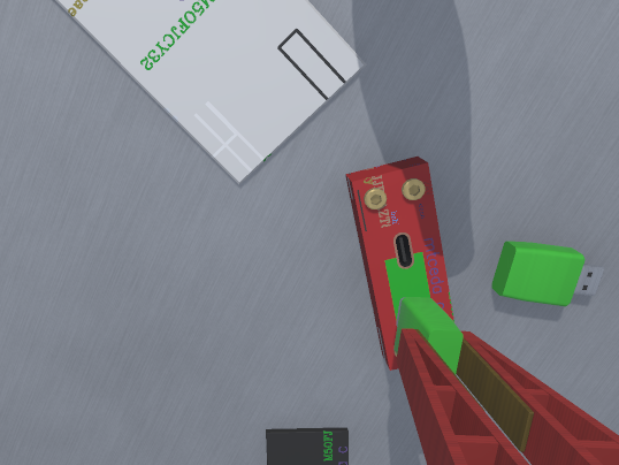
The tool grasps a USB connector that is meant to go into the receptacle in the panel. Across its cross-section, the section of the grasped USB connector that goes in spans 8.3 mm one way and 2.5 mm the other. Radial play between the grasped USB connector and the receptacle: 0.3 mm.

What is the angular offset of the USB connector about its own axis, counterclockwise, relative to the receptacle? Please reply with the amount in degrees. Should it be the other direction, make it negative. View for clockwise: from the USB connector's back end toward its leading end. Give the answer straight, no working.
-18
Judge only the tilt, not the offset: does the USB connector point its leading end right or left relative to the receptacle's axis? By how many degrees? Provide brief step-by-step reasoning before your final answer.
Leading end at (402, 312)
10 mm back along its center line: (417, 330)
If it were straight, that would be at (414, 330)
The difference has a component of 2.8 px right
At about 4.46 px/mm, that's 2.8 / 4.46 = 0.6 mm
Its back end leans asin(0.6 / 10) = 3° that way, so its leading end points left
So: Left, 3°
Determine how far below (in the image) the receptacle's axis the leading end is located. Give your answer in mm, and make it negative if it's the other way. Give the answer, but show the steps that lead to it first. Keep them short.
Leading end at (402, 312), receptacle at (403, 250)
Gap along the axis ≈ 9.4 mm
Pushed straight in, it lands at (392, 297)
Its miss has a component of 46.7 px down in the image
Scale that way ≈ 3.66 px/mm
Offset = 46.7 / 3.66 = 12.8 mm
So: 12.8
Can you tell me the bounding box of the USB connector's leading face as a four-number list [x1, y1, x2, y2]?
[395, 296, 409, 327]
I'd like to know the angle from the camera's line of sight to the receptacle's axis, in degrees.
25°
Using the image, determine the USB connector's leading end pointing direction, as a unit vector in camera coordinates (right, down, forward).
[0.02, -0.30, 0.95]
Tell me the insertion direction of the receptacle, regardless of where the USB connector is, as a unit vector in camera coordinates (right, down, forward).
[0.08, -0.31, 0.95]
